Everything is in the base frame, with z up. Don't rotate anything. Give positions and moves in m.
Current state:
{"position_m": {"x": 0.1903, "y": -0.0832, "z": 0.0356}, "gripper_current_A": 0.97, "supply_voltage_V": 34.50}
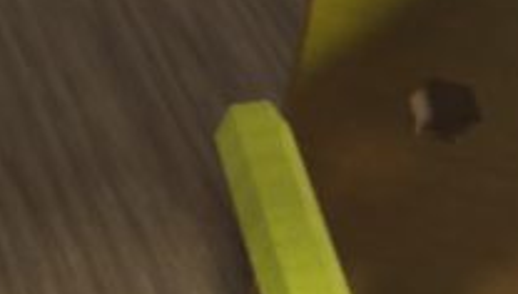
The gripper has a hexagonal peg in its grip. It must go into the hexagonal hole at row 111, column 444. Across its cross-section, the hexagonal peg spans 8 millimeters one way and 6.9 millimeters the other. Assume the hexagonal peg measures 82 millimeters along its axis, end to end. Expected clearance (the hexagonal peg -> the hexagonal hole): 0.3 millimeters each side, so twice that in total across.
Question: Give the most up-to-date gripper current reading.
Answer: 0.97 A

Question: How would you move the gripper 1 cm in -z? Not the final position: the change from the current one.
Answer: {"x": 0.0000, "y": 0.0000, "z": -0.0100}
